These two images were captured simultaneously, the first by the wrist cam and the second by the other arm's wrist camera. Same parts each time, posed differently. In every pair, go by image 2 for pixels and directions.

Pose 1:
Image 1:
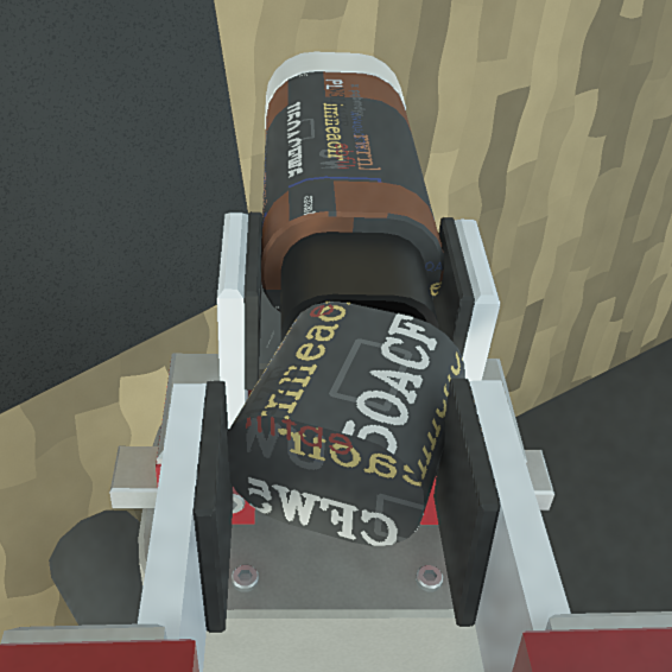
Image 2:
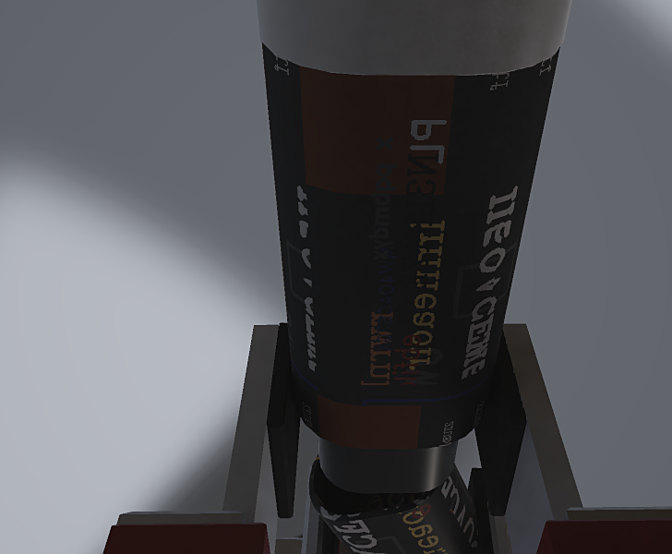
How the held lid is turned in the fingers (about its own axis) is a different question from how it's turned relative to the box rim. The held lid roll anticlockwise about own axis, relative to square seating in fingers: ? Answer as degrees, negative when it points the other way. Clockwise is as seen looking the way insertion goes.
0

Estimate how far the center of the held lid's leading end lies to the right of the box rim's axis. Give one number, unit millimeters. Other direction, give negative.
-1.9

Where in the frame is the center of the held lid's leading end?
(375, 467)

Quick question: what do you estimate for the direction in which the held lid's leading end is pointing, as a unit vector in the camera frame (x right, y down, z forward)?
[-0.35, -0.71, -0.61]

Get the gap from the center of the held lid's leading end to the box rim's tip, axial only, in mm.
5.2 mm

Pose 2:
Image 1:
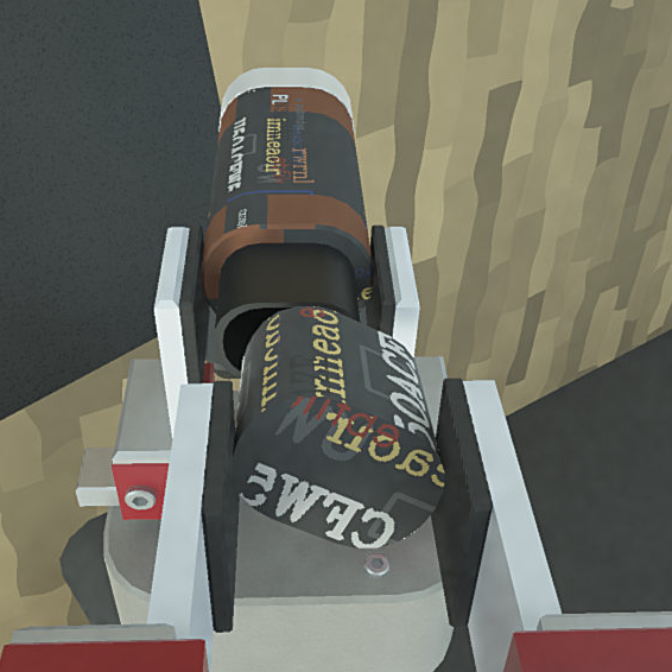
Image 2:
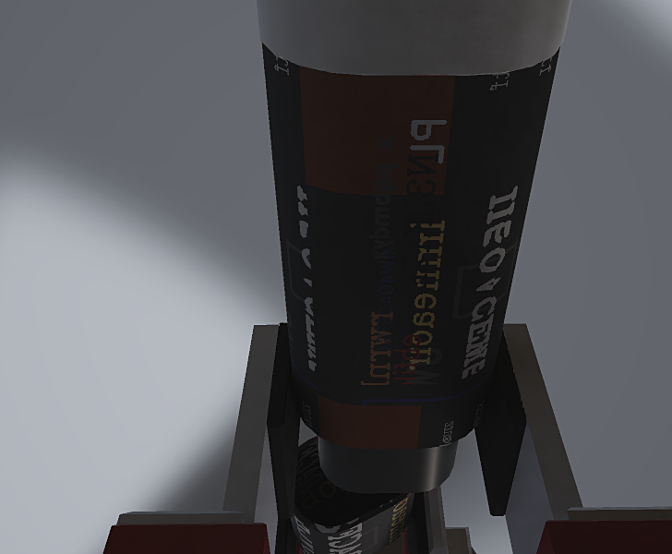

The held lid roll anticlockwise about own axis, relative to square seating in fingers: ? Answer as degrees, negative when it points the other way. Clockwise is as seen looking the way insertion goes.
-27

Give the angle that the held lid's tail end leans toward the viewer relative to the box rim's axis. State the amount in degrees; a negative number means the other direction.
-12

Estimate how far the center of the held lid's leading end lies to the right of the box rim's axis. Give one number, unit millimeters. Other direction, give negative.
-6.5

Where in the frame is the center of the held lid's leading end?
(350, 470)

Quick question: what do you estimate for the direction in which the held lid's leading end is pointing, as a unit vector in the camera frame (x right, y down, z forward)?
[0.00, -0.61, -0.79]

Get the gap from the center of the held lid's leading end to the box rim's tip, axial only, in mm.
11.6 mm

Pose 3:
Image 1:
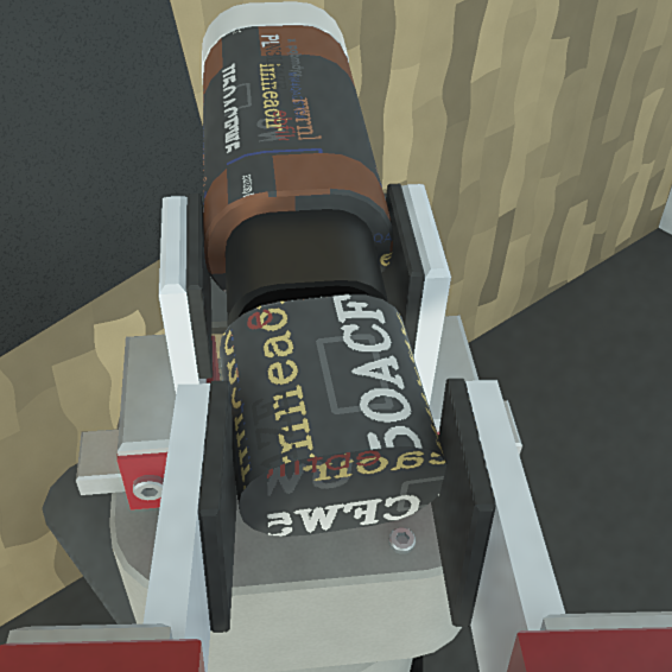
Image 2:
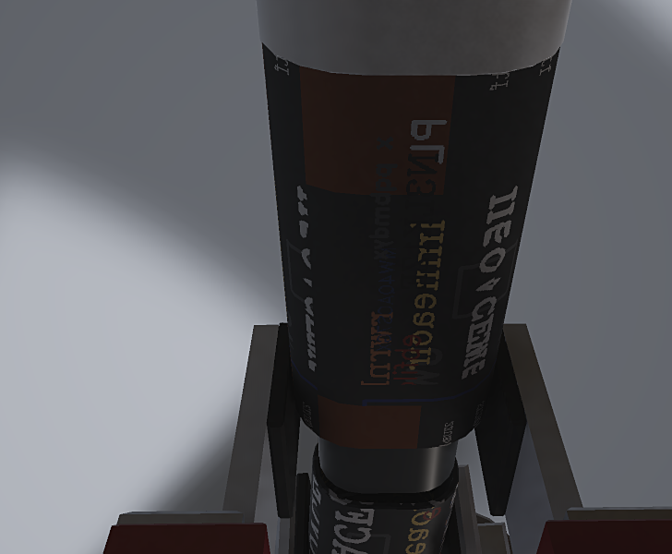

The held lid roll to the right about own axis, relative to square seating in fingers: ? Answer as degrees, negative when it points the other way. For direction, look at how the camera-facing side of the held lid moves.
1

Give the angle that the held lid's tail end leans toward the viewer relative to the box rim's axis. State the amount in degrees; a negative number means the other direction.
6

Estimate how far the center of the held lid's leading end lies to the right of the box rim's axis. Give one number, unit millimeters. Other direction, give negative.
0.0

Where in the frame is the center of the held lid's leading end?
(386, 462)

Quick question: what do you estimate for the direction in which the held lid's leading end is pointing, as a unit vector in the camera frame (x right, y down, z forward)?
[0.08, -0.82, -0.57]

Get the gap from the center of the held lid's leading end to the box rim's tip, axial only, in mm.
3.6 mm

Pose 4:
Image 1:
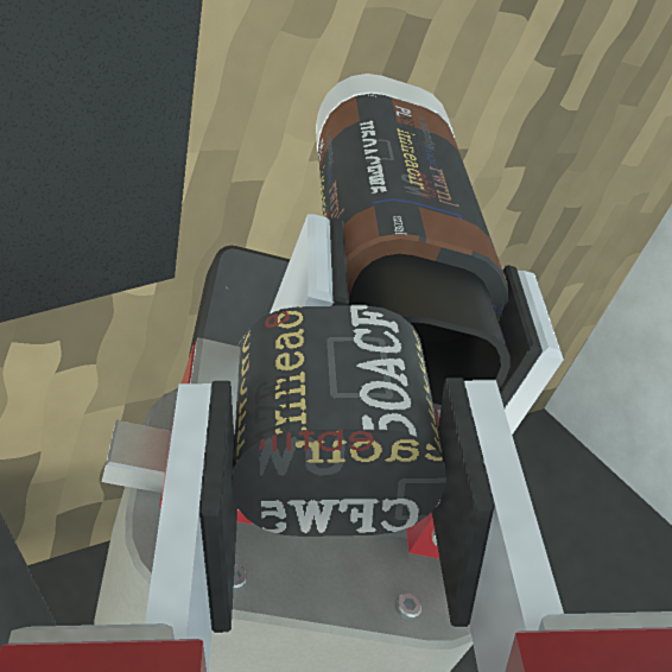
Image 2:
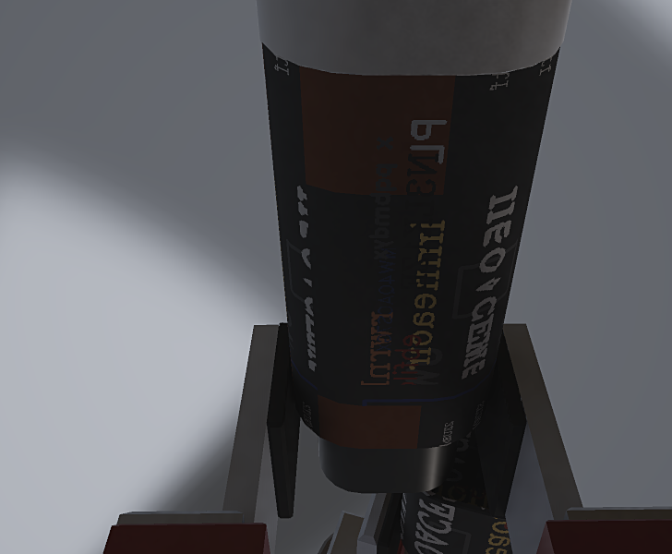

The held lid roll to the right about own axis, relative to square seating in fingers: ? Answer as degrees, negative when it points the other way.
0

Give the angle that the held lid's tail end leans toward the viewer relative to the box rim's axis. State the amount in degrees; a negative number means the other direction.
0

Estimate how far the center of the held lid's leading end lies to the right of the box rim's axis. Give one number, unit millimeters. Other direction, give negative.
16.3

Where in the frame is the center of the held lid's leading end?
(479, 463)

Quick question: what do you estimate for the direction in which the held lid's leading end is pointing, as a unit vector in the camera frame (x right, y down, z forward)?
[0.01, -0.76, -0.65]

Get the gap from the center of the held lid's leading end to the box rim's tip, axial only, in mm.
3.5 mm

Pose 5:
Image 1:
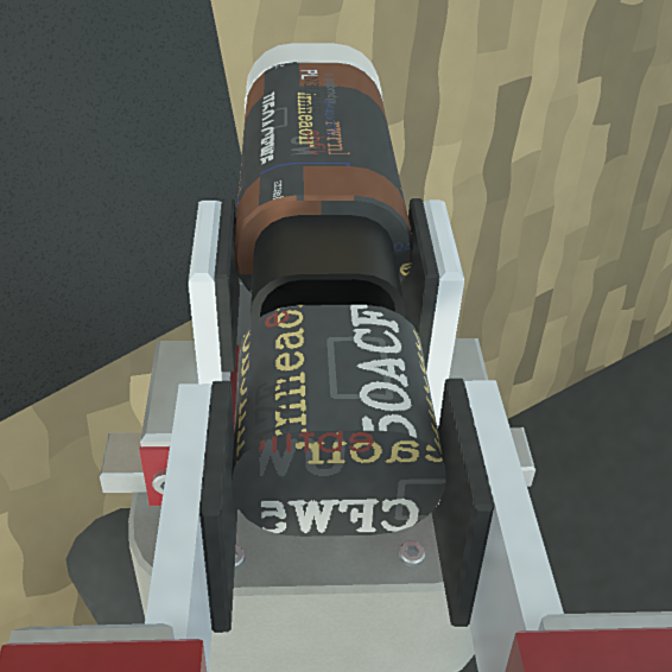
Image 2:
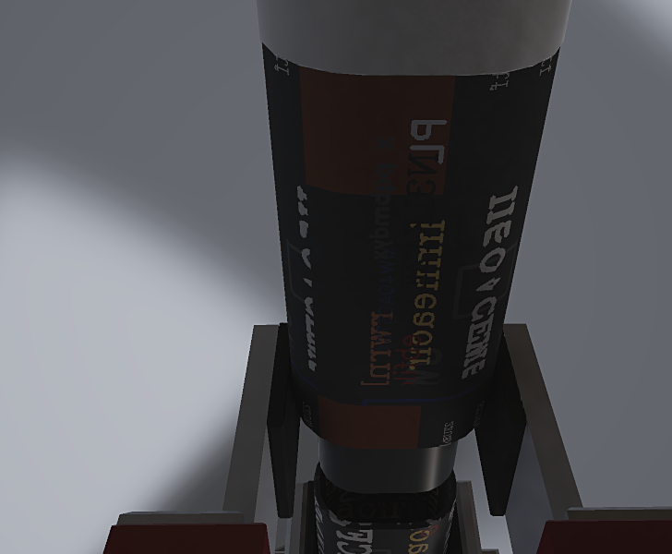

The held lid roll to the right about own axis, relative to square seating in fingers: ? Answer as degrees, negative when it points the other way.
0

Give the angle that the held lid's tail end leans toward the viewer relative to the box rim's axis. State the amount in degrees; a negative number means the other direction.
0

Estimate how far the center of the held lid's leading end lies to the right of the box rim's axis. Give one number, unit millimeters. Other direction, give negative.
0.0

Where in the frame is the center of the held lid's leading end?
(385, 480)

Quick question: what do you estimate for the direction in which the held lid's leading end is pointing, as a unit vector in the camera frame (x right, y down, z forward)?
[0.01, -0.76, -0.65]

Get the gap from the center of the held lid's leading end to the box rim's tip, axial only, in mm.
9.2 mm

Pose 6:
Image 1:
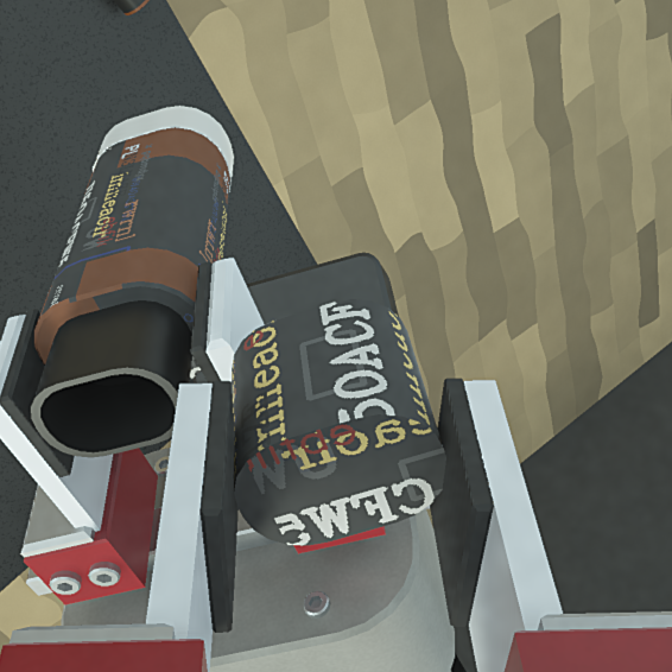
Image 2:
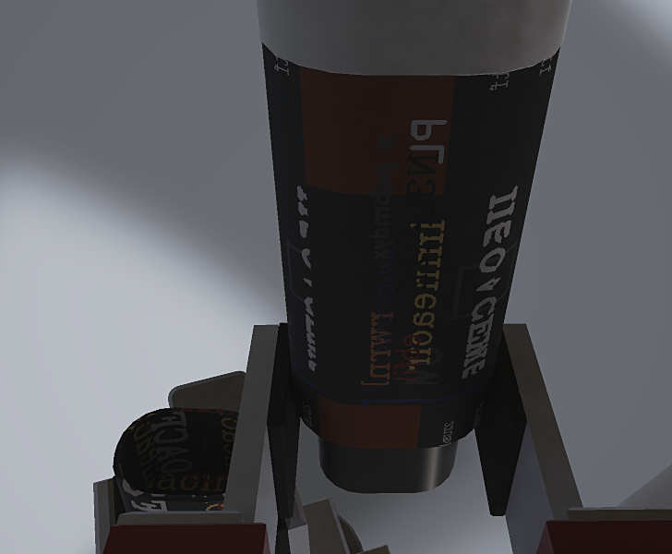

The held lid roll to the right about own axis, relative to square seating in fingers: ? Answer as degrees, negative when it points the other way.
-18

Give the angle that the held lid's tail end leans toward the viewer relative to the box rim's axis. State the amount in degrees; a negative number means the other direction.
-2

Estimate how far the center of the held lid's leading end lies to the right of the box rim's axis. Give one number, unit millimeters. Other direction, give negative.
-34.1

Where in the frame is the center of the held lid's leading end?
(190, 451)

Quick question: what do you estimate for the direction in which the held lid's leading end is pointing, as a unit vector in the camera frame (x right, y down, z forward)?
[0.08, -0.74, -0.67]

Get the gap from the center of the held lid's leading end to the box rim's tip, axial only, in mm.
2.3 mm
